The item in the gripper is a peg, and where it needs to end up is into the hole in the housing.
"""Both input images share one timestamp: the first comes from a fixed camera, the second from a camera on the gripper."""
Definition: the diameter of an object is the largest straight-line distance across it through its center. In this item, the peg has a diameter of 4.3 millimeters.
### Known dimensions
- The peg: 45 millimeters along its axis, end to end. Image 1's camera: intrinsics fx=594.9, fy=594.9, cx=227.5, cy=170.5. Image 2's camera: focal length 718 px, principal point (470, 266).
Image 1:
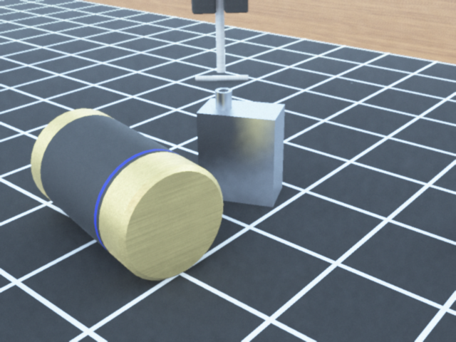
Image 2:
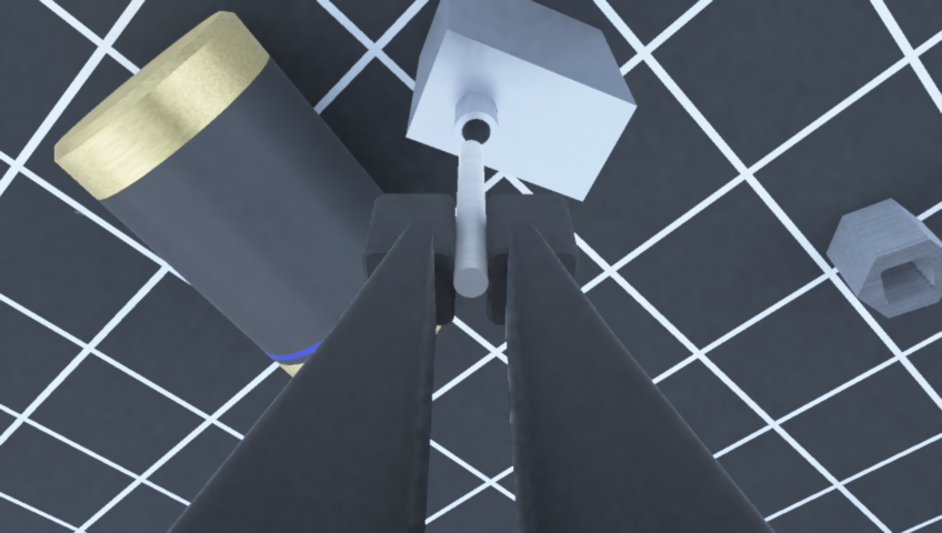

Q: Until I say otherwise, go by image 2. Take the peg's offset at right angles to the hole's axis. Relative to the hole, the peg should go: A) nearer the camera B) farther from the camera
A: B

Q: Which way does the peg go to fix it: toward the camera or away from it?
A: Away from the camera, 1 mm.

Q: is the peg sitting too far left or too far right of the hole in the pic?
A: too far left

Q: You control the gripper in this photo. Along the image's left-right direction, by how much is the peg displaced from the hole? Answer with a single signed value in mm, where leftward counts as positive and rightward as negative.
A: +1 mm

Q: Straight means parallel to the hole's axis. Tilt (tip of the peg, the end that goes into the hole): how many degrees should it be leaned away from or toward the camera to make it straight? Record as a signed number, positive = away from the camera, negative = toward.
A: -6°

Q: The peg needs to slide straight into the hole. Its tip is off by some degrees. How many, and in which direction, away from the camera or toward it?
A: 6 degrees, away from the camera.
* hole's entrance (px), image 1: (223, 90)
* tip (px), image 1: (221, 71)
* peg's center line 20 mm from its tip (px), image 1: (220, 30)
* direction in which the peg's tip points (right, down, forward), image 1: [0.02, 0.94, 0.34]
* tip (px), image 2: (471, 151)
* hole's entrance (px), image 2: (476, 132)
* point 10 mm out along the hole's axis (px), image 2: (476, 156)
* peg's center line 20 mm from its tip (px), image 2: (471, 198)
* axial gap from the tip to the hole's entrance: 9 mm
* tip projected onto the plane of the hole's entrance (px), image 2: (471, 129)
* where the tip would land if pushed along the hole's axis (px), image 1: (221, 90)

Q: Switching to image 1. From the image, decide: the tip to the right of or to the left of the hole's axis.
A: left
